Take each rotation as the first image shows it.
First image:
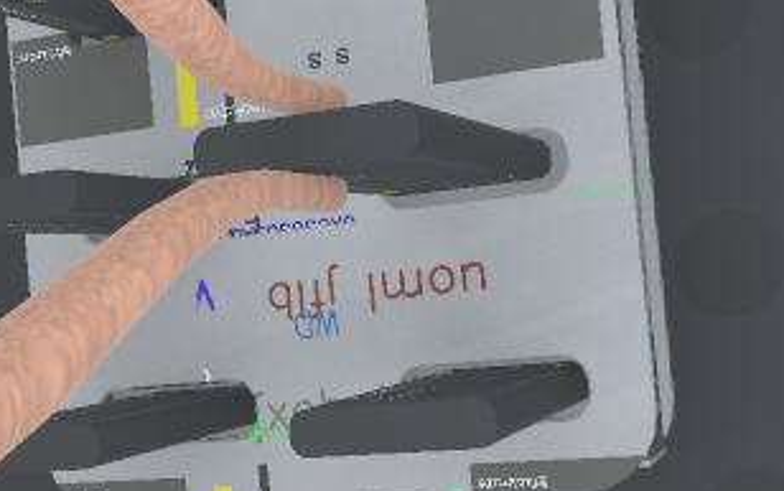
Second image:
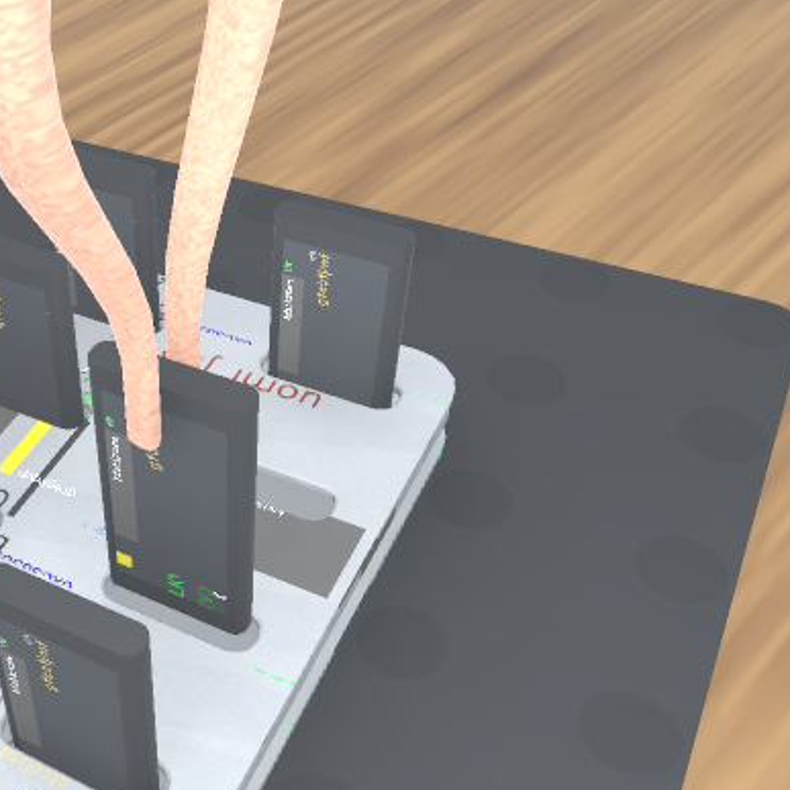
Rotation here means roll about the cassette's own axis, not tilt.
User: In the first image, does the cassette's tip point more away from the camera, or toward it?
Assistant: Away
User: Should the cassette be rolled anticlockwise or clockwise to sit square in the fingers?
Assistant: Clockwise
